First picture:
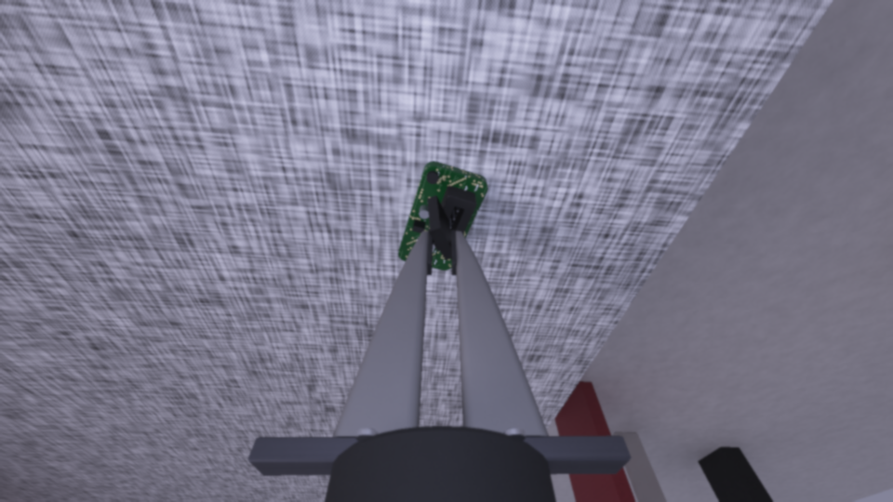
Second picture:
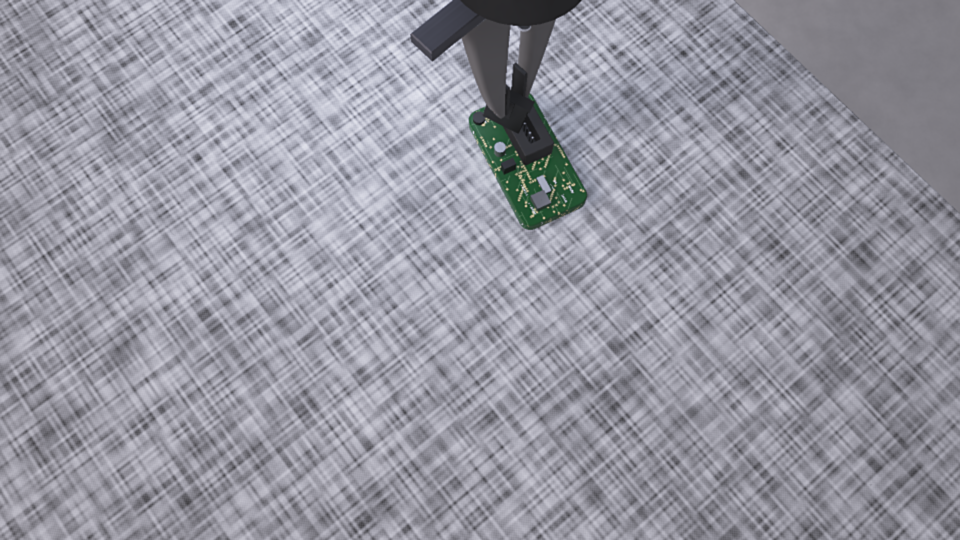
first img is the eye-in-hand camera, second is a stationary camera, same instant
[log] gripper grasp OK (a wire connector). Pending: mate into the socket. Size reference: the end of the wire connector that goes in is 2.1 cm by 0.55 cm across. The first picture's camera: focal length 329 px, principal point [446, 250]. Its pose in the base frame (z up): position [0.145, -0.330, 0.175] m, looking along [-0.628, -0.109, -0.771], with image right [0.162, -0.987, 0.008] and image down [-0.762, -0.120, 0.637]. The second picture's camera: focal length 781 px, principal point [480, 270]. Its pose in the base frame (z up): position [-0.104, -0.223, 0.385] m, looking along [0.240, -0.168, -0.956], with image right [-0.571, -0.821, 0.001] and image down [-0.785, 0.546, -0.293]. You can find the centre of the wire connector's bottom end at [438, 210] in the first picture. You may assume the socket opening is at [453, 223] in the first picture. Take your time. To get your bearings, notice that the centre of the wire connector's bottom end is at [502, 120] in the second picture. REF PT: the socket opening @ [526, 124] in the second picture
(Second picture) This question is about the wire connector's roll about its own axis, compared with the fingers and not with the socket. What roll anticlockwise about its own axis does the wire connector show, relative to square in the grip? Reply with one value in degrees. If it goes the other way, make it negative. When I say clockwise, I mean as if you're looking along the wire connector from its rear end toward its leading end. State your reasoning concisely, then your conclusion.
Across its leading end, its midline runs from [484, 111] to [520, 130]
Square in the fingers, that would run from [488, 106] to [516, 135]
So it's rolled about 21° anticlockwise
Answer: 21
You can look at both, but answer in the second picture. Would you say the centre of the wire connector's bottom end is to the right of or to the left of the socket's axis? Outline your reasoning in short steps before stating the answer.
Leading end at [502, 120], socket at [526, 124]
Gap along the axis ≈ 1.6 mm
Pushed straight in, it lands at [502, 122]
Its miss has a component of 23.9 px to the left
Scale that way ≈ 1.92 px/mm
Offset = 23.9 / 1.92 = 12.4 mm
Answer: left
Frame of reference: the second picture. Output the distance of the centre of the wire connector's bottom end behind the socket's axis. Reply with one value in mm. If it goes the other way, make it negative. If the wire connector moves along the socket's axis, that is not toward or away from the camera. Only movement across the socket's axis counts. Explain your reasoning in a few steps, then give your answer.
The second picture: leading end at [502, 120], socket at [526, 124]
The first picture: leading end at [438, 210], socket at [453, 223]
Let g be the gap along the axis, d the offset away from the second picture's camera, and s the offset to the right in the second picture
s ≈ -12.4 mm
In the second picture it looks 0.4 mm out along the axis: 0.47 g + 0.88 d + 0.03 s = 0.4
In the first picture it looks -7.2 mm out along the axis: 0.57 g - 0.5 d + 0.65 s = -7.2
Solving: g = 1.6 mm, d = 0.0 mm
Answer: 0.0
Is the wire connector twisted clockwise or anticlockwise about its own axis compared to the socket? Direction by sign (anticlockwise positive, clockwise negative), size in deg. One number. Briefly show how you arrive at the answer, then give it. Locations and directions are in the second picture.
Across its leading end, its midline runs from [484, 111] to [520, 130]
Matched to the socket, that would run from [493, 103] to [511, 138]
So it's rolled about 39° anticlockwise
Answer: 39
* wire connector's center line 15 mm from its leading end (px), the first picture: [441, 228]
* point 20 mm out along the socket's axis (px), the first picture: [454, 244]
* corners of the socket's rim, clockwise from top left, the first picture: [454, 206], [464, 209], [452, 238], [442, 236]
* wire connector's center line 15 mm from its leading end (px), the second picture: [507, 107]
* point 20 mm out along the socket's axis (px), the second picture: [528, 105]
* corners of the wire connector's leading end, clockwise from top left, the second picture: [486, 107], [522, 125], [518, 134], [482, 116]
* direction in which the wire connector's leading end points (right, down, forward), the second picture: [-0.14, 0.26, 0.95]
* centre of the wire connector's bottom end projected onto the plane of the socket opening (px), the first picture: [438, 209]
